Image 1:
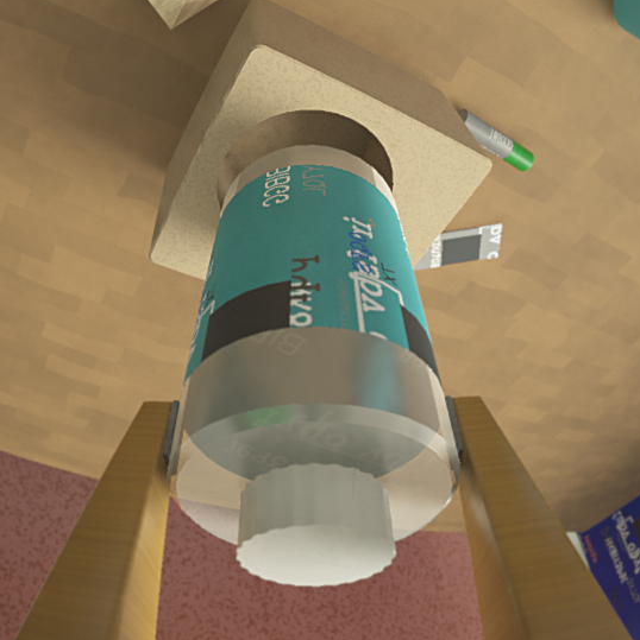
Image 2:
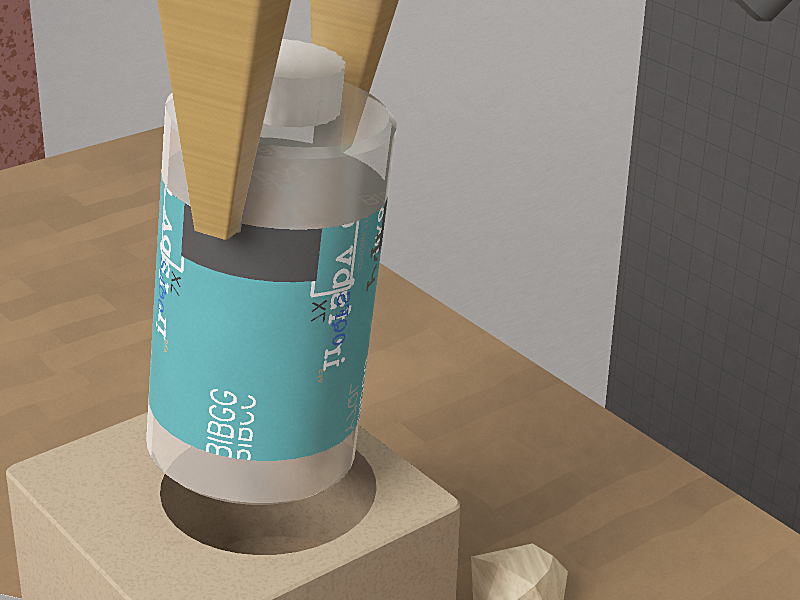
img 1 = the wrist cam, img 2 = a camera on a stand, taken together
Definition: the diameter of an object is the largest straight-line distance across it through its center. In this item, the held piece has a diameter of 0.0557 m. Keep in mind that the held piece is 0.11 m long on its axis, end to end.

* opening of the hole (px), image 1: (306, 190)
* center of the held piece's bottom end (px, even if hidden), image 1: (309, 222)
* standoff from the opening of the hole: 0.011 m
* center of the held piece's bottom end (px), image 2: (250, 449)
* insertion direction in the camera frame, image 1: [-0.13, -0.59, 0.80]
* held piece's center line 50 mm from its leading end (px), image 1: (310, 330)

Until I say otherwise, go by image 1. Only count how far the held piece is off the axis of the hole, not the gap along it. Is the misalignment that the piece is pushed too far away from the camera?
Yes

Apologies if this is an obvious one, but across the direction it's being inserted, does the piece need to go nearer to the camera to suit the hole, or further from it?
nearer
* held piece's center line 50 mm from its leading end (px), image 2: (266, 283)

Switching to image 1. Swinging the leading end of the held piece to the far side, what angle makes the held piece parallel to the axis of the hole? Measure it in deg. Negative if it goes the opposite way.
-4.8

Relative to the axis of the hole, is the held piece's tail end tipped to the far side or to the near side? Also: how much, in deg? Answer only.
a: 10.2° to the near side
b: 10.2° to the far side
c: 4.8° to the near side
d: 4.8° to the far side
c
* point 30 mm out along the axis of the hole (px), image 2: (266, 393)
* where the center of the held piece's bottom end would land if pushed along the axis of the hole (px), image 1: (306, 203)

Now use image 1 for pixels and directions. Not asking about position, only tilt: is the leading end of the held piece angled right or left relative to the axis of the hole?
right

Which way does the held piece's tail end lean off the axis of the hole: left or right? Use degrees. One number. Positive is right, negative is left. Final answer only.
-4.3
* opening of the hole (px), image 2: (268, 486)
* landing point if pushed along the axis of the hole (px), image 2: (252, 481)
